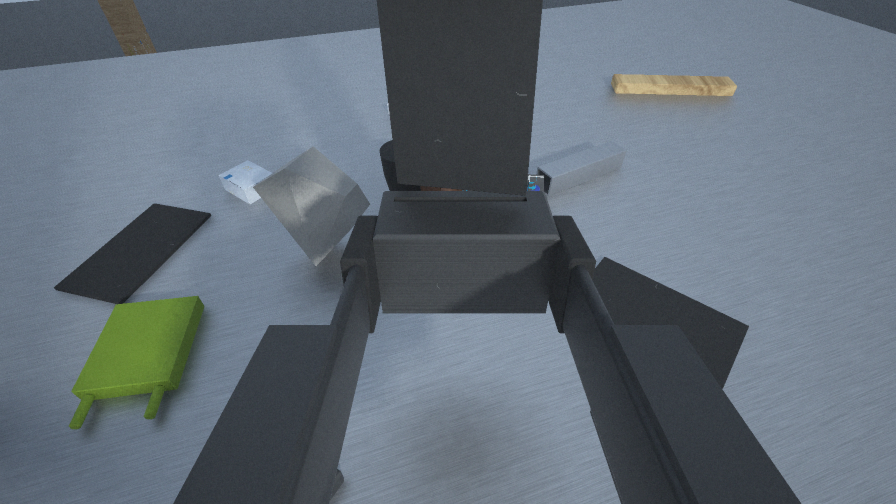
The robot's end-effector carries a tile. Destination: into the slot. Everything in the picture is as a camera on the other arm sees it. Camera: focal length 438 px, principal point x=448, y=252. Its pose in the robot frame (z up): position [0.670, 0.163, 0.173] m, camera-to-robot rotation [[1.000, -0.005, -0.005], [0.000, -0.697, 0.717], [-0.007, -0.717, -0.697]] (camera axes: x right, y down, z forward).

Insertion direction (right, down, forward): [0.00, 0.78, 0.62]
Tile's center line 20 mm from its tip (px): x=459, y=126
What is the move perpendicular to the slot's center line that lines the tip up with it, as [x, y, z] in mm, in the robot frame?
[0.0, -2.5, 0.2]
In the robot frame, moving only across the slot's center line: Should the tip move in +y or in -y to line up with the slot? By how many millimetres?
2.5 mm -y
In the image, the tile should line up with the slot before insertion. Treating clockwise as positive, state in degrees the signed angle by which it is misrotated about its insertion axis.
+14°
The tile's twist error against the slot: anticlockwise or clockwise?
The twist error is clockwise.
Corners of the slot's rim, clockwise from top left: x=394, y=197, x=526, y=197, x=527, y=201, x=393, y=201
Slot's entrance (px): x=460, y=199
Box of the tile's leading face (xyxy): [397, 180, 526, 196]
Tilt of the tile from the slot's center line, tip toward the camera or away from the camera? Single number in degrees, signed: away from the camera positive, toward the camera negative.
-2
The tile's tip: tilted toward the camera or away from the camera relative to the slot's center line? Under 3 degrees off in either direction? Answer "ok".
ok
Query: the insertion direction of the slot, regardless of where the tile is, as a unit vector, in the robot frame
[-0.01, -0.10, -1.00]
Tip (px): x=460, y=188
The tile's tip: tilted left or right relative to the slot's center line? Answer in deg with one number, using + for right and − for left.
2
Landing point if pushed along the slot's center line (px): x=460, y=195
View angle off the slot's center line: 58 degrees
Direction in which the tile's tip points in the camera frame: [0.03, 0.80, 0.60]
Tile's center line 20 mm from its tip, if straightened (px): x=461, y=127
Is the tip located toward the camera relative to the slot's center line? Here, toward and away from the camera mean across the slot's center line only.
No
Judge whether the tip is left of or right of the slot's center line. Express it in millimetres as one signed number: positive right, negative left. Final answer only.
-0.1
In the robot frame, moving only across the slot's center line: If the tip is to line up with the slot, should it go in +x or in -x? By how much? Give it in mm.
0.0 mm
